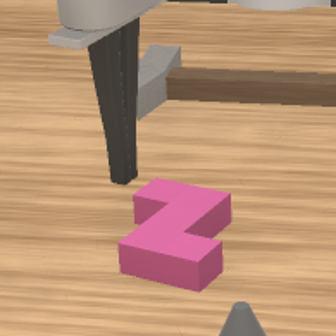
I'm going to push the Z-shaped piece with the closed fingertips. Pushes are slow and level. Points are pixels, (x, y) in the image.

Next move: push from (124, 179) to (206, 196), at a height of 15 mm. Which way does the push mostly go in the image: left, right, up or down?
right

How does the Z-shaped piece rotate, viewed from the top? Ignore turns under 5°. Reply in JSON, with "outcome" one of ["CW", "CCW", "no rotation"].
{"outcome": "CW"}
